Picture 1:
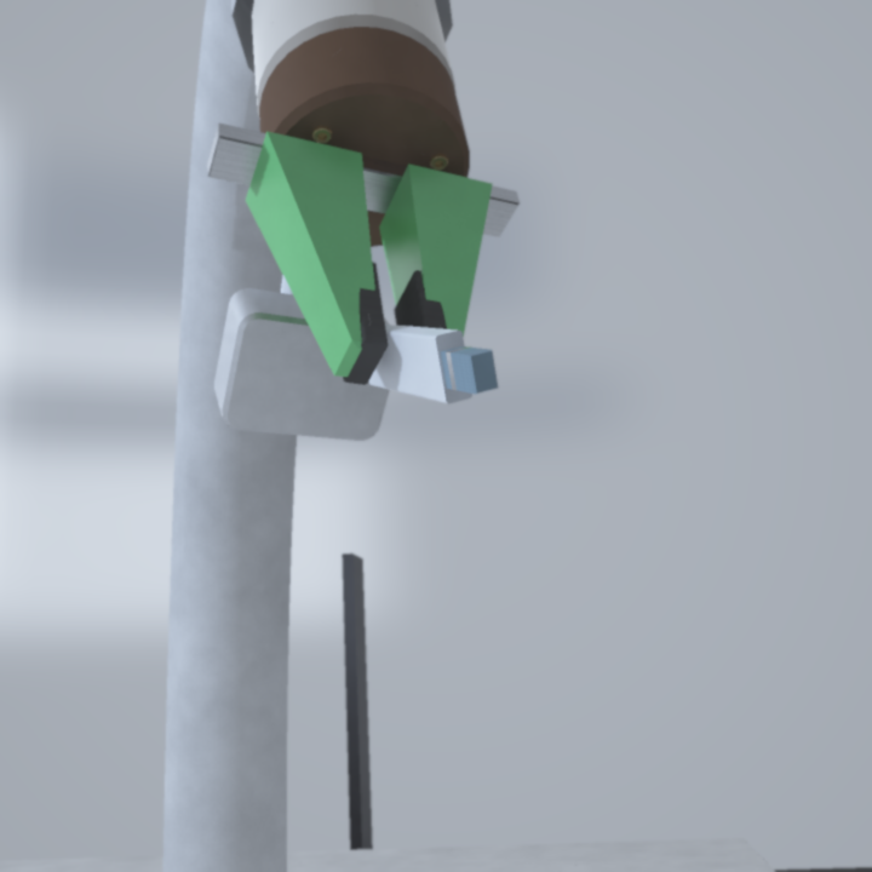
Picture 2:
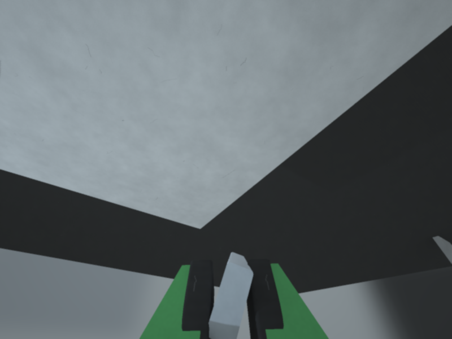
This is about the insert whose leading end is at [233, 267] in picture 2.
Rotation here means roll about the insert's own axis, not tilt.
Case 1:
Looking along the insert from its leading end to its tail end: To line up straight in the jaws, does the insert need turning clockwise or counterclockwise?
Clockwise
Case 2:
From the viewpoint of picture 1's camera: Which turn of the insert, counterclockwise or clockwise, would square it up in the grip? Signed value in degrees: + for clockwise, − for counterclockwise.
20
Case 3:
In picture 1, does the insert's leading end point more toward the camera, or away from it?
Toward
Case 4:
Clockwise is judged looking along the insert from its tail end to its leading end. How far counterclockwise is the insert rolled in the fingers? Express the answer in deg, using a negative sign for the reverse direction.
-20
